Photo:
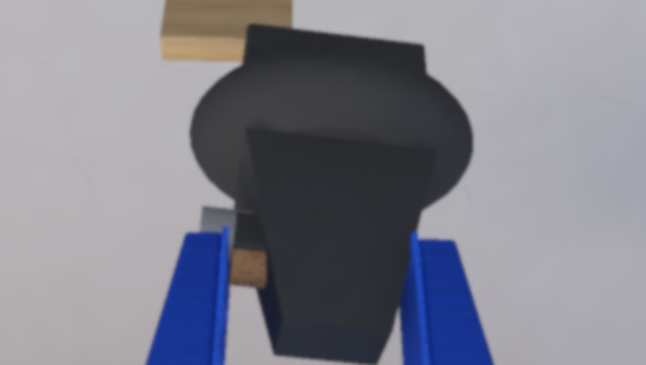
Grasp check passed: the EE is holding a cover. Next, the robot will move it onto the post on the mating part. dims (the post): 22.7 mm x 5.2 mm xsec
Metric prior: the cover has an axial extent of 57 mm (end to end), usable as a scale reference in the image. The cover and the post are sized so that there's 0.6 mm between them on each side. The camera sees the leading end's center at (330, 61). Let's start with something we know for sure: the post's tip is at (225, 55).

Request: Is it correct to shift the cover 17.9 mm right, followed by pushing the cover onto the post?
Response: No. That move goes the wrong way. Roll the cover 6.5 degrees counterclockwise, as seen from its back end. Move the cover 17.9 mm left. Then slide it straight on.
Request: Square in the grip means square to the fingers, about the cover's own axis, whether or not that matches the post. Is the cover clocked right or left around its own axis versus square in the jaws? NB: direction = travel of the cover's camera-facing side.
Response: right
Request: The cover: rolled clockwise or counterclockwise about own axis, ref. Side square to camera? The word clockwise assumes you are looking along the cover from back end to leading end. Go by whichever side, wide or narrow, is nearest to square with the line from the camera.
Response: clockwise
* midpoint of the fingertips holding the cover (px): (316, 261)
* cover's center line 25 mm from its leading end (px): (330, 168)
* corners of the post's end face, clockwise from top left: (166, 47), (284, 50), (283, 62), (168, 59)
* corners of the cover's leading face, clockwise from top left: (247, 21), (426, 42), (406, 99), (239, 79)
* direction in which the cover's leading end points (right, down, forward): [0.06, -0.82, 0.57]
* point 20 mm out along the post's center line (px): (218, 138)
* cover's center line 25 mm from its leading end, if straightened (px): (332, 168)
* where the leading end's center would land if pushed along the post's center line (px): (330, 59)
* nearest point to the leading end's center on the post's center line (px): (225, 57)
